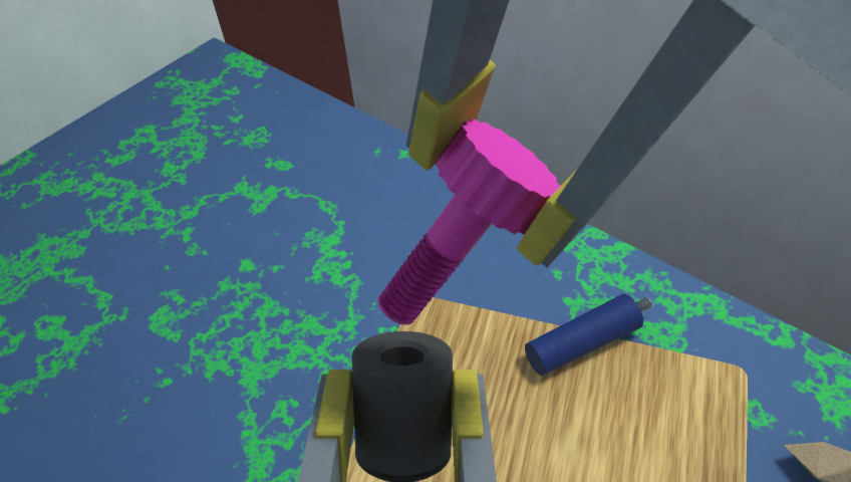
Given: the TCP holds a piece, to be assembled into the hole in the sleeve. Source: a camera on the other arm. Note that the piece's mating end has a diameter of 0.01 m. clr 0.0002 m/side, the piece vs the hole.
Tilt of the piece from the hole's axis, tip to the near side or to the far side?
Far side

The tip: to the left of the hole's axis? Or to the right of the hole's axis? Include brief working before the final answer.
Tip at (395, 309), hole at (402, 352)
Gap along the axis ≈ 12.1 mm
Pushed straight in, it lands at (396, 357)
Its miss has a component of 6.0 px left
Scale that way ≈ 4.32 px/mm
Offset = 6.0 / 4.32 = 1.4 mm
Answer: Left

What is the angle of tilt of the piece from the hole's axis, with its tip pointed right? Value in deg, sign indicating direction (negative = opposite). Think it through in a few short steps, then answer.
Tip at (395, 309)
30 mm back along its center line: (472, 211)
If it were straight, that would be at (393, 178)
The difference has a component of 76.9 px right
At about 4.8 px/mm, that's 76.9 / 4.8 = 16.0 mm
Its rear end leans asin(16.0 / 30) = 32° that way, so its tip points left
Answer: -32

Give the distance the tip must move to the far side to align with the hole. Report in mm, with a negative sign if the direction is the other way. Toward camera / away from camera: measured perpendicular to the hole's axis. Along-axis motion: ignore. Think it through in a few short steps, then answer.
Tip at (395, 309), hole at (402, 352)
Gap along the axis ≈ 12.1 mm
Pushed straight in, it lands at (396, 357)
Its miss has a component of 5.3 px to the near side
Scale that way ≈ 2.04 px/mm
Offset = 5.3 / 2.04 = 2.6 mm
Answer: 2.6
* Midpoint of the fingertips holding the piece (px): (494, 186)
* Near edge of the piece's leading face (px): (393, 322)
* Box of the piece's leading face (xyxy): [377, 293, 413, 325]
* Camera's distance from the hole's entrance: 16.4 cm
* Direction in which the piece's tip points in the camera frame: [-0.54, 0.72, 0.44]
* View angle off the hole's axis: 62°
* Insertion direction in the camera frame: [0.00, 0.95, 0.32]
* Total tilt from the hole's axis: 35°
